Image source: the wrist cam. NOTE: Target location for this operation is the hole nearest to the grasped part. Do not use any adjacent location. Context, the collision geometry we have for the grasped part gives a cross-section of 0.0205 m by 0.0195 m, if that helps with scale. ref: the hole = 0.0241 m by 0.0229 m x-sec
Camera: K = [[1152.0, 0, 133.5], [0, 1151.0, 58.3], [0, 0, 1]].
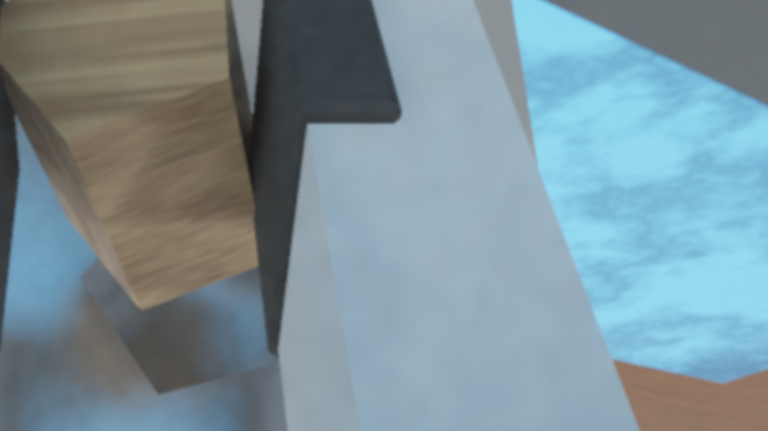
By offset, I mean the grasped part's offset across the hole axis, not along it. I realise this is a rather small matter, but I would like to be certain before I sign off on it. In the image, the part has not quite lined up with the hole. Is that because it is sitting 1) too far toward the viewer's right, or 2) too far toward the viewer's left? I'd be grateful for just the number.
2
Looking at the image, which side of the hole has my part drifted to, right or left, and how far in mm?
Left, 3.5 mm
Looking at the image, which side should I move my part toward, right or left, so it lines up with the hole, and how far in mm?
Right, 3.5 mm
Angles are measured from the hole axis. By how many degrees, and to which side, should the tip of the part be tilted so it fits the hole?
11° to the left
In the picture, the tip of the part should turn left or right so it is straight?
left
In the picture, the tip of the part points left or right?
right
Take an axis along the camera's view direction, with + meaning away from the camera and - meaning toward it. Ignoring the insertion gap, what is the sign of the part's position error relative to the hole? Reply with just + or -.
+
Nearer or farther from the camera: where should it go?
nearer
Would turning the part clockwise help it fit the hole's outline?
Yes.
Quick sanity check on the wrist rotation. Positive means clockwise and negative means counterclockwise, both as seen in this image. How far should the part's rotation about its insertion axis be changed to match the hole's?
3°
